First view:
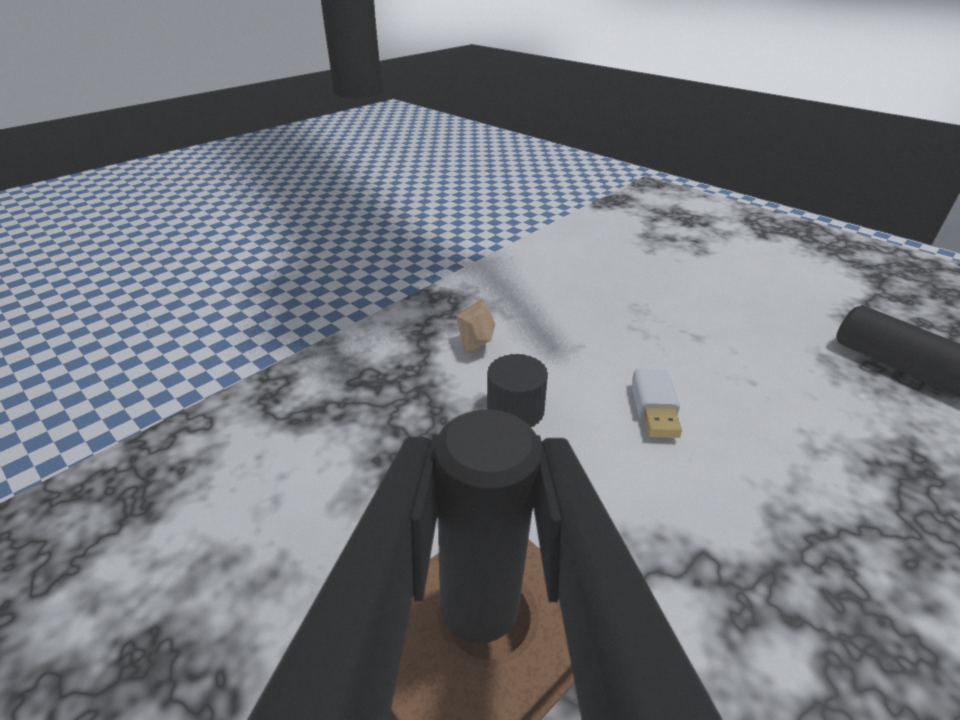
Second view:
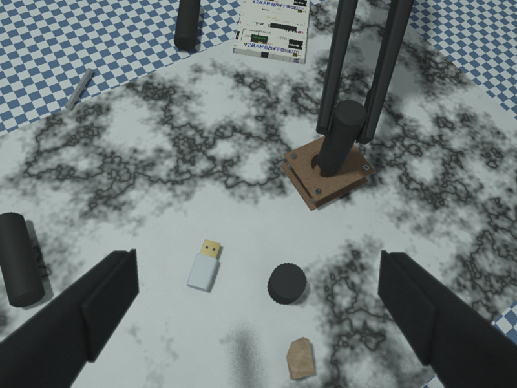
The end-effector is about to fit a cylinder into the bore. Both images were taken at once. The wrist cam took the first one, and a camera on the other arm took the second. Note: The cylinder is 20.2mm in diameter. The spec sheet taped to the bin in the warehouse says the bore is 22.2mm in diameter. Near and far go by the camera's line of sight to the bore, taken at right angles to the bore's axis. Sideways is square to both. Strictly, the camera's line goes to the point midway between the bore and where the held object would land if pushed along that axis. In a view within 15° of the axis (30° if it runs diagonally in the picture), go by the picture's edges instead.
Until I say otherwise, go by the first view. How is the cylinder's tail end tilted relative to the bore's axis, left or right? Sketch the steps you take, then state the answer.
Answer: Tip at (479, 607)
50 mm back along its center line: (486, 481)
If it were straight, that would be at (477, 480)
The difference has a component of 8.4 px right
At about 4.93 px/mm, that's 8.4 / 4.93 = 1.7 mm
Its tail end leans asin(1.7 / 50) = 2° that way, so its tip points left
Answer: Right
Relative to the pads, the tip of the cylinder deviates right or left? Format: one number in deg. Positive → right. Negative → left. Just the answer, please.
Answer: -2
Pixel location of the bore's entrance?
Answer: (488, 613)
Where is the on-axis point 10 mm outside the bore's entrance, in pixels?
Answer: (488, 593)
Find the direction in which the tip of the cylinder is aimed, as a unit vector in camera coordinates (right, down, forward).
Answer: [-0.03, 0.78, 0.62]
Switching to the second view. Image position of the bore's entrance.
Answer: (325, 164)
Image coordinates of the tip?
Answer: (329, 163)
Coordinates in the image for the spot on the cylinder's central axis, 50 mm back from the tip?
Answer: (346, 122)
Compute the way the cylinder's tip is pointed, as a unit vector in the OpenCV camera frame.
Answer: [-0.05, 0.45, 0.89]
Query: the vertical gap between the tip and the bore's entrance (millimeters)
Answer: 2.7 mm
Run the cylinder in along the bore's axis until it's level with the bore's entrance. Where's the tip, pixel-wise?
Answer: (328, 165)
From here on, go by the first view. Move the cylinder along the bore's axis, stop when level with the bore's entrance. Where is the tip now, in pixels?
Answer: (479, 612)
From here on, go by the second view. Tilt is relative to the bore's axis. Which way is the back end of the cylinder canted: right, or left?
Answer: It's canted left.
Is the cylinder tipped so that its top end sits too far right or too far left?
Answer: left
